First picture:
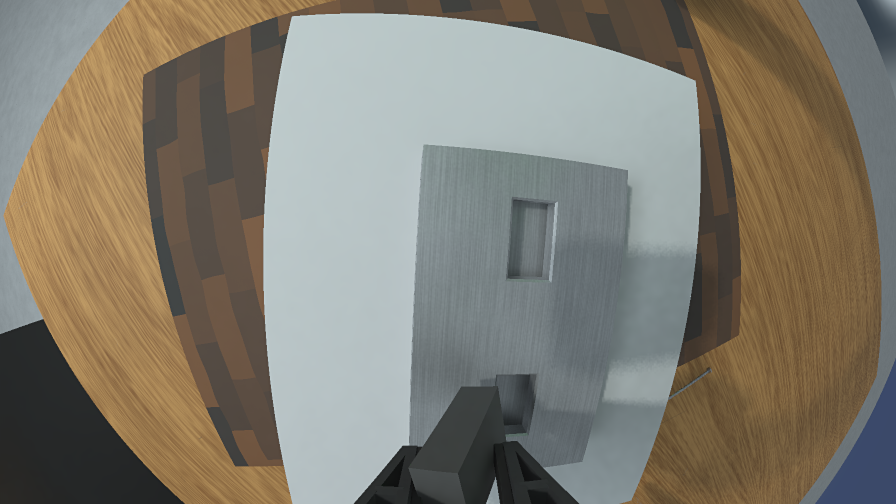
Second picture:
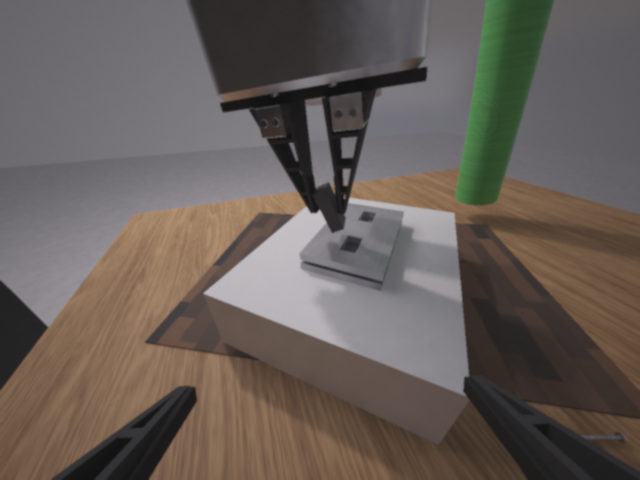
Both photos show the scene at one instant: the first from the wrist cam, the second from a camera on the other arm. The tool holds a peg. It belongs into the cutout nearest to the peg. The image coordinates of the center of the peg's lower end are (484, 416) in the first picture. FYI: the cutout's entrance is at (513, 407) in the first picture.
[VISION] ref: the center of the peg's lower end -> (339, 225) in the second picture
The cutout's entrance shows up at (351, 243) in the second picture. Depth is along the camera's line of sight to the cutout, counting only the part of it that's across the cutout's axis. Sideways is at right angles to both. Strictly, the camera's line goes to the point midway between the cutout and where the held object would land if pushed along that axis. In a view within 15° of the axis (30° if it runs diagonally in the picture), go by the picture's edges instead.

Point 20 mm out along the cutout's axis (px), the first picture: (532, 442)
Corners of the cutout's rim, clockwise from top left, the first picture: (497, 376), (537, 375), (527, 434), (490, 436)
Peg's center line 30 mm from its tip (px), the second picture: (323, 192)
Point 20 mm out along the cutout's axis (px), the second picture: (352, 221)
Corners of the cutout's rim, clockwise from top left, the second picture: (348, 235), (362, 238), (354, 252), (338, 249)
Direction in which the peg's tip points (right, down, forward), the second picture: [0.44, 0.80, 0.40]
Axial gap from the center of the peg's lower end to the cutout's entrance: 12 mm
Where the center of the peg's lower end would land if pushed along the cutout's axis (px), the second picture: (338, 237)
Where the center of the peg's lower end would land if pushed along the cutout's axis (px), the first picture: (477, 396)

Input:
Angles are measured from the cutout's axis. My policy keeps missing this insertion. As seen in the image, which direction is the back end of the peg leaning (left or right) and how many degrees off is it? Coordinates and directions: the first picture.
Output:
Left, 25 degrees

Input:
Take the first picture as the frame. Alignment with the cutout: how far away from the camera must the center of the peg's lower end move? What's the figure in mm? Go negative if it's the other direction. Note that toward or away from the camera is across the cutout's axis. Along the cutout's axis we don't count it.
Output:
9

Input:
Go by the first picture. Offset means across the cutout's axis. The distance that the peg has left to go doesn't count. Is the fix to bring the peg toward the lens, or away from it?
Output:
Away from the lens, 9 mm.

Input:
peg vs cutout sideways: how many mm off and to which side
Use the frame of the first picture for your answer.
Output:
9 mm, left

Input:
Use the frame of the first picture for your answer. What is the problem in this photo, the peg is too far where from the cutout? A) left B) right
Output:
A

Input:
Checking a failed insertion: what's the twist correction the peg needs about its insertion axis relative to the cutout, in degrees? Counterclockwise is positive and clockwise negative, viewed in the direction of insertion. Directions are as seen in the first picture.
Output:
-14°

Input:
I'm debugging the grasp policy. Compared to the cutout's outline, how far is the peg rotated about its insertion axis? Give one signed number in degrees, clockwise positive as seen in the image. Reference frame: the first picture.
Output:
-14°

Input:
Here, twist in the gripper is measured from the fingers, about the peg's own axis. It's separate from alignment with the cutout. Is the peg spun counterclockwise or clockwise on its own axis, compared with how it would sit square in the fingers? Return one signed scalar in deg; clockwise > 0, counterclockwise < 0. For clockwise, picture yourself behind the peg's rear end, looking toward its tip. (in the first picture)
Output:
-9

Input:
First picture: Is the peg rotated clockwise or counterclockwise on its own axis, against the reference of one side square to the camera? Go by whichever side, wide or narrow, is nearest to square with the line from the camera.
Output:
Counterclockwise

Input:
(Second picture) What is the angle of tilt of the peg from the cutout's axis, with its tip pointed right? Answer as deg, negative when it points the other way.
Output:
25

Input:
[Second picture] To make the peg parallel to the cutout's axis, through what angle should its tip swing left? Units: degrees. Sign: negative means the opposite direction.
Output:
25
